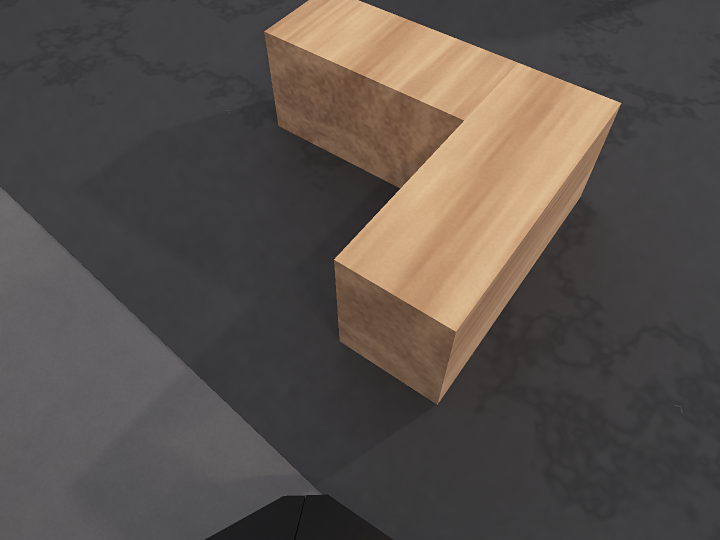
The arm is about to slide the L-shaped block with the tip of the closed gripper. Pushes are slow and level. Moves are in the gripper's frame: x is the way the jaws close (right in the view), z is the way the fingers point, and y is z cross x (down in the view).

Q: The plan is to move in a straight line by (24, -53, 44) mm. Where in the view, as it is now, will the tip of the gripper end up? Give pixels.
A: (408, 242)

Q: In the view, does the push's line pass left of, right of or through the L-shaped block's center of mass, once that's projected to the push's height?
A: Through it

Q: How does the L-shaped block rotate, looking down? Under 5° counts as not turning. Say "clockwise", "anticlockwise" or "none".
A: none

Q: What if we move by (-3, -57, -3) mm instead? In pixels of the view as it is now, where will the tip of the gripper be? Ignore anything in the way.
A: (277, 229)

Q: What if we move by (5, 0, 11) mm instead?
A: (337, 502)

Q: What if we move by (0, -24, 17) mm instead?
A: (309, 381)
